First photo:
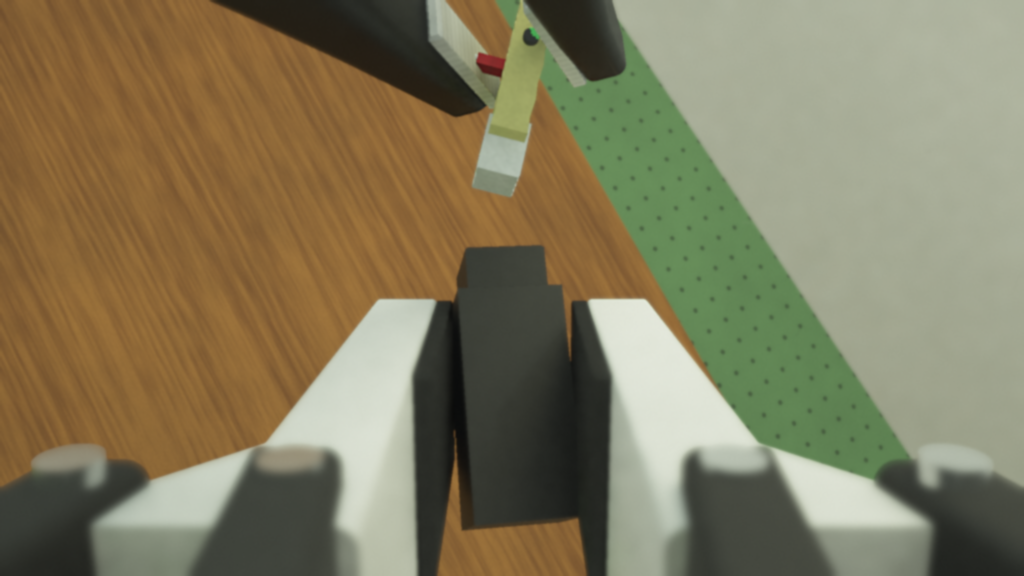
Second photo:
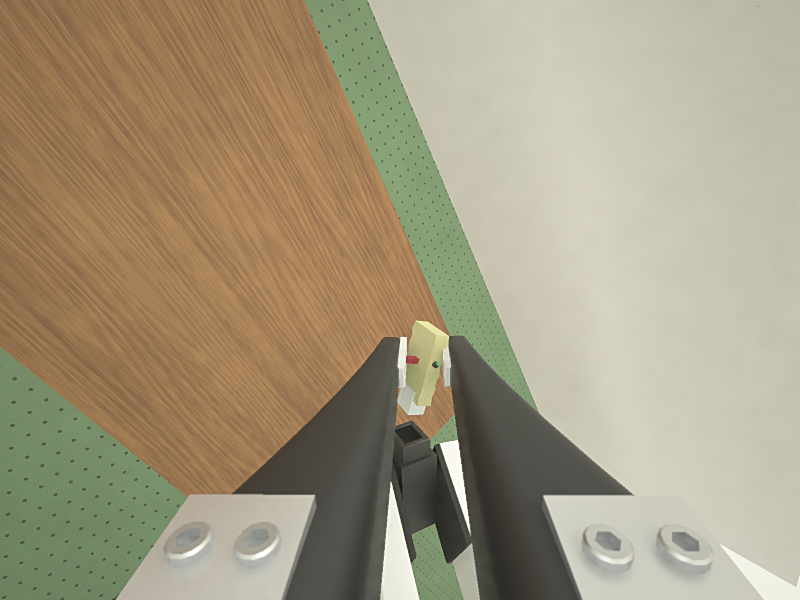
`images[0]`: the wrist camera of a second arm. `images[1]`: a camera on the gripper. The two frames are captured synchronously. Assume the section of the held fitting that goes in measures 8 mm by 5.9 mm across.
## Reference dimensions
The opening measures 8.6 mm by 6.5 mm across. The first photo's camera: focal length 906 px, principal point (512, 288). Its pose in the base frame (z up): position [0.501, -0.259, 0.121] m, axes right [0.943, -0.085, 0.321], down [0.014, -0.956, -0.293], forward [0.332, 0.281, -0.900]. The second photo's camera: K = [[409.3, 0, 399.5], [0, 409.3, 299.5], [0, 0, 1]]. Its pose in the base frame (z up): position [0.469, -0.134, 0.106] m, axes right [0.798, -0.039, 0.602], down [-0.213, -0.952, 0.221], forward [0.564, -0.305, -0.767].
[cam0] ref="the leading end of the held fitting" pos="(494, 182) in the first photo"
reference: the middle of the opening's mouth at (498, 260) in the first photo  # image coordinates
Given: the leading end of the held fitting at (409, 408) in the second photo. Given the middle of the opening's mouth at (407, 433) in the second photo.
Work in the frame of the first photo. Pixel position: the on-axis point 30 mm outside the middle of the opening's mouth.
(481, 65)

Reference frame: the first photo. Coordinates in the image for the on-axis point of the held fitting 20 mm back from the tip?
(524, 56)

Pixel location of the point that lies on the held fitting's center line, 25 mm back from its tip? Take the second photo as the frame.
(429, 337)

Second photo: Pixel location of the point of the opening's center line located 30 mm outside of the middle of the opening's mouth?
(404, 352)

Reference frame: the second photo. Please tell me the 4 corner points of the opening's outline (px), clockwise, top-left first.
(393, 429), (410, 423), (422, 437), (405, 443)

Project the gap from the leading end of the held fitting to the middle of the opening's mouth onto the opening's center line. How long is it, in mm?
10.6 mm

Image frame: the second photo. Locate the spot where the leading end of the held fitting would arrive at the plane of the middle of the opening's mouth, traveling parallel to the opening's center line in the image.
(410, 436)

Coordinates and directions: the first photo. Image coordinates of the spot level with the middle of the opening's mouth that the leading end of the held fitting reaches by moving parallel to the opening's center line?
(501, 255)

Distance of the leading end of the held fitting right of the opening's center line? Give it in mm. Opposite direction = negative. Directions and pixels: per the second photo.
1.0

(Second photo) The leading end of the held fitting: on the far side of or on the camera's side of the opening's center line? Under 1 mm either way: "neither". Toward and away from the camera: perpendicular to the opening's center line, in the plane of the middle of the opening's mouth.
Camera's side

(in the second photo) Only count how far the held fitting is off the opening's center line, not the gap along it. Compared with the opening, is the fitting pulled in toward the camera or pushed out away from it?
Pulled in

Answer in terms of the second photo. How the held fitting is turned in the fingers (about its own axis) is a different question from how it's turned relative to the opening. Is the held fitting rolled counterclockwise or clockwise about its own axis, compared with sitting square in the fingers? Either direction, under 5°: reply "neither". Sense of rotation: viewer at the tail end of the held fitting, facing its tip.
Counterclockwise

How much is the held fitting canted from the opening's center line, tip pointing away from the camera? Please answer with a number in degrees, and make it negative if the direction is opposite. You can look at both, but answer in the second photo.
-6

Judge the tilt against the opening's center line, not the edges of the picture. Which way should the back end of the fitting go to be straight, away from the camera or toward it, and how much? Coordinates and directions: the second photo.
Toward the camera, 6 degrees.

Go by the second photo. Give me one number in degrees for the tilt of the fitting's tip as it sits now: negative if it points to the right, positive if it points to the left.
+16°

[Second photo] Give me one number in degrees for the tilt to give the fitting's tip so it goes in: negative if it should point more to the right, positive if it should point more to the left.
-16°

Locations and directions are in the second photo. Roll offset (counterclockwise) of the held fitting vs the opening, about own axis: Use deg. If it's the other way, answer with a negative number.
-1

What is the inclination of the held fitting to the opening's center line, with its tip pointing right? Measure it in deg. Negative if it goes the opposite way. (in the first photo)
-17

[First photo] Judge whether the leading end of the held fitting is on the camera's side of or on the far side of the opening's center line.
Camera's side

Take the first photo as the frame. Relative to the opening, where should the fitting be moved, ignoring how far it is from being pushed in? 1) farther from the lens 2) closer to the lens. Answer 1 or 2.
1
